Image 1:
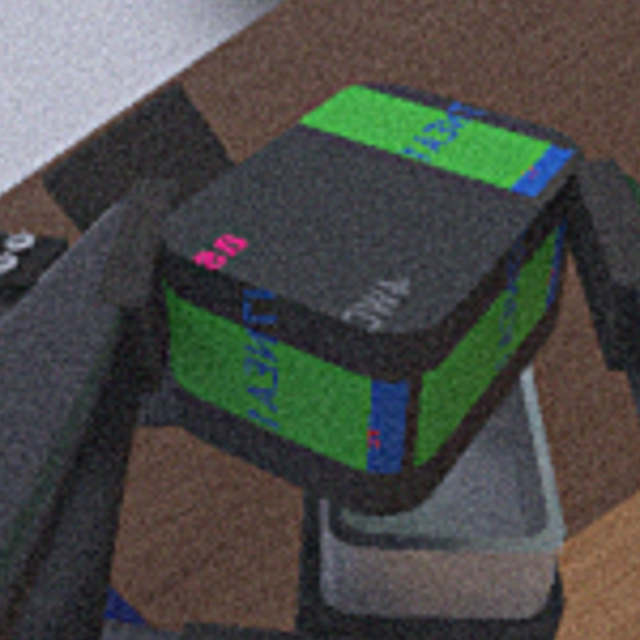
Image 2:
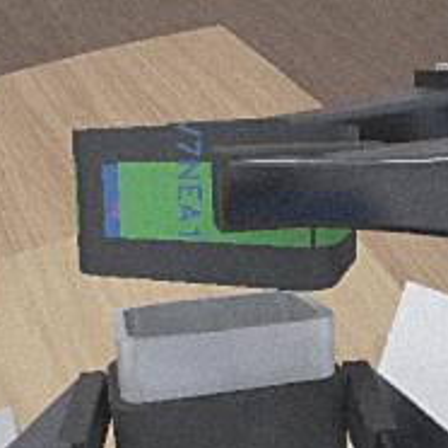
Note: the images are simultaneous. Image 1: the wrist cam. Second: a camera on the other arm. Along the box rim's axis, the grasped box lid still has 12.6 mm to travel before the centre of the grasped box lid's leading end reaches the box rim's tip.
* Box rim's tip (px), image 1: (438, 434)
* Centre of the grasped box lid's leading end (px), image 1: (377, 362)
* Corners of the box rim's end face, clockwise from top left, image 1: (330, 334), (525, 344), (570, 553), (325, 546)
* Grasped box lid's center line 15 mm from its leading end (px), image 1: (382, 273)
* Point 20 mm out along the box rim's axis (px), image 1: (455, 321)
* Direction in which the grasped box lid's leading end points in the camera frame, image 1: [-0.03, 0.86, 0.50]
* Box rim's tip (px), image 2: (216, 311)
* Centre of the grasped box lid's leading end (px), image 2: (221, 263)
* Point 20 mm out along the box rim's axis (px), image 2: (209, 222)
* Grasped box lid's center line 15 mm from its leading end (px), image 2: (220, 190)
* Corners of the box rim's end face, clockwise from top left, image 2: (110, 308), (295, 286), (340, 316), (114, 344)
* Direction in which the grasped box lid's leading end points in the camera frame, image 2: [0.02, 0.95, 0.32]
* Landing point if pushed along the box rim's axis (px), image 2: (225, 322)
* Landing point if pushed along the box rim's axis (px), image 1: (369, 431)

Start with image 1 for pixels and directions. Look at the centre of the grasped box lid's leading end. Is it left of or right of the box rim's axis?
Left

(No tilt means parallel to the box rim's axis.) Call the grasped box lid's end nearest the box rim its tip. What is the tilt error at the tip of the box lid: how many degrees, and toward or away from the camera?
3° away from the camera

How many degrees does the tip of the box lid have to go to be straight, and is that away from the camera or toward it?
3°, toward the camera

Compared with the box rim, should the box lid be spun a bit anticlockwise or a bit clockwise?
anticlockwise

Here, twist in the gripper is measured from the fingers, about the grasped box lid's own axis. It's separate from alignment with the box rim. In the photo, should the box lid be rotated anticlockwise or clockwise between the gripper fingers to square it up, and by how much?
It should be rotated 31° anticlockwise between the fingers.

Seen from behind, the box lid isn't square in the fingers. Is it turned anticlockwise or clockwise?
clockwise

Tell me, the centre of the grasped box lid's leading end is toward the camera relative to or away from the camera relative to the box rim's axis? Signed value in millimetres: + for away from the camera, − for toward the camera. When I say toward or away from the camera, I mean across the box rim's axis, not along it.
-1.3
